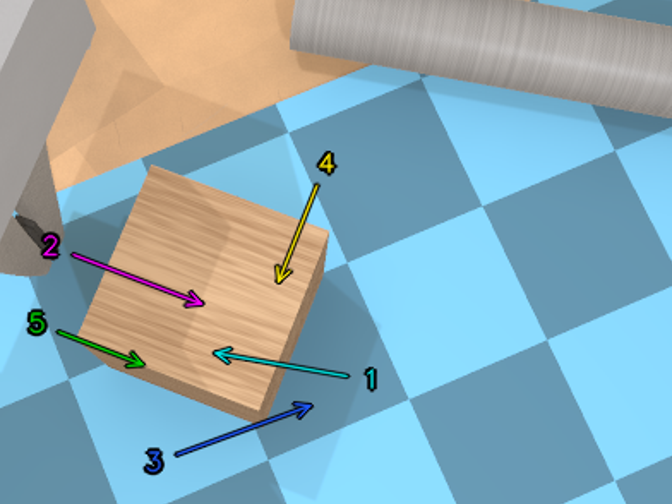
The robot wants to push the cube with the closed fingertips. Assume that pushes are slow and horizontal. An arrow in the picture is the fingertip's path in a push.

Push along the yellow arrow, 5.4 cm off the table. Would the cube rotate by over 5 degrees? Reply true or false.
true
